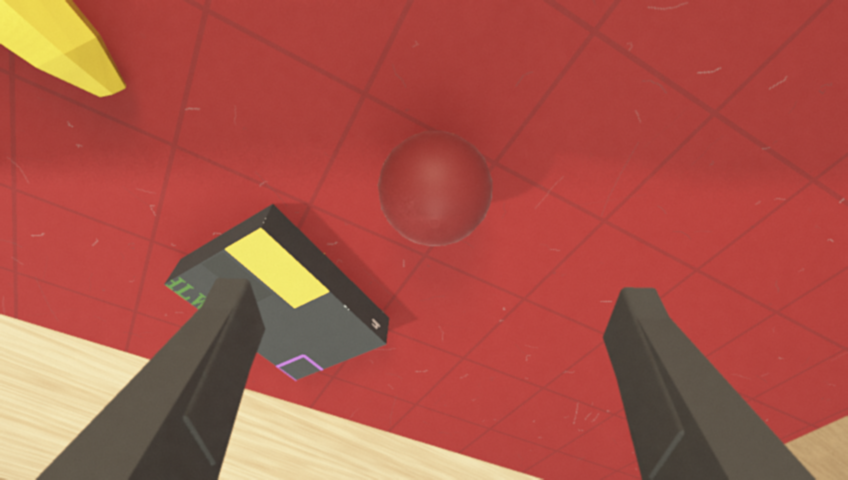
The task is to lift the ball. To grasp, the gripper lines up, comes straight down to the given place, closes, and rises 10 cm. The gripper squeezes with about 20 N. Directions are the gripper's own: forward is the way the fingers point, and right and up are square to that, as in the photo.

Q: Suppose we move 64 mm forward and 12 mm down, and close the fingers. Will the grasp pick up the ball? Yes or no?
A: Yes

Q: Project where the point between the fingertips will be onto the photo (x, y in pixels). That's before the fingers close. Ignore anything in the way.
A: [435, 201]

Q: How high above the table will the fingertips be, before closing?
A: 26 mm

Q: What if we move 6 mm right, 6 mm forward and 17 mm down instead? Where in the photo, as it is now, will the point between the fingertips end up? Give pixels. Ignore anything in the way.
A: [452, 336]

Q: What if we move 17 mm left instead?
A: [364, 307]

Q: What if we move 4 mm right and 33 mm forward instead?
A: [448, 228]

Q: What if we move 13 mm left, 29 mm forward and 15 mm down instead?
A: [394, 272]
